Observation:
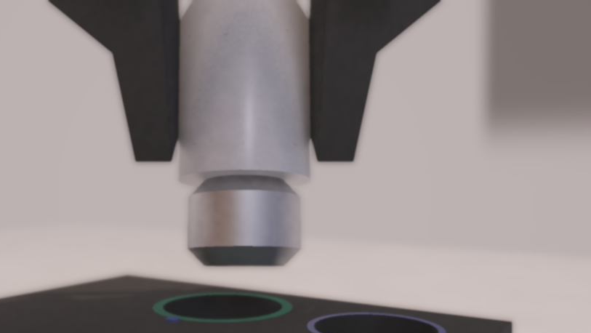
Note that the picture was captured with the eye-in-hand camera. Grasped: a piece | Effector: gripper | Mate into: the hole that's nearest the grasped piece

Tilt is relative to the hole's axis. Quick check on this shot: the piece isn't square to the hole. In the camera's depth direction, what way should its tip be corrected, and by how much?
Away from the camera, 9.7°

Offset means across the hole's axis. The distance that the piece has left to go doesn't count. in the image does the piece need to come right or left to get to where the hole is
left

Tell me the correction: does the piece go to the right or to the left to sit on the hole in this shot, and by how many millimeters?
To the left, 3.5 millimeters
